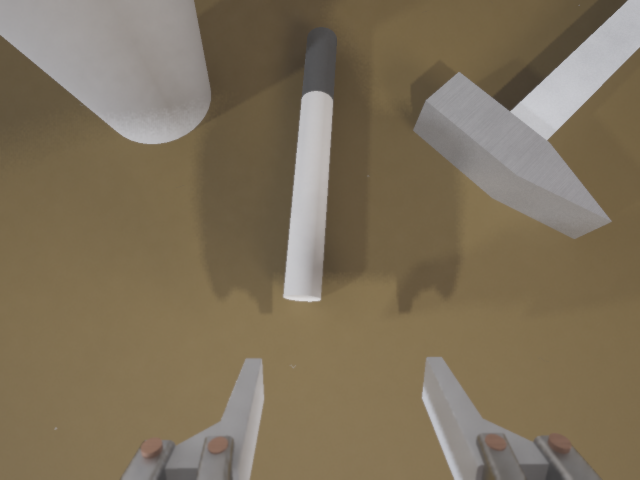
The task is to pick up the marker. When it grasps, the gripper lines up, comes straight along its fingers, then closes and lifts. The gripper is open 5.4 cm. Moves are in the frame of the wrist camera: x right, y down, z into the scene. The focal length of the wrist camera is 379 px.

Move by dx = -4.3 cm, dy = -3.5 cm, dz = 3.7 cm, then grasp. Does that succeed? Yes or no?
No
